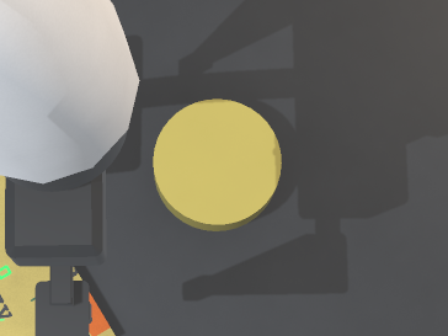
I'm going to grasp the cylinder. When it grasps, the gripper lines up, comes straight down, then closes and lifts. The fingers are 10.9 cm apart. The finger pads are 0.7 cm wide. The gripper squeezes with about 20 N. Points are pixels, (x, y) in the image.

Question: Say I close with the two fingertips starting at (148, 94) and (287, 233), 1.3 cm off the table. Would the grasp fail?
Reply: No
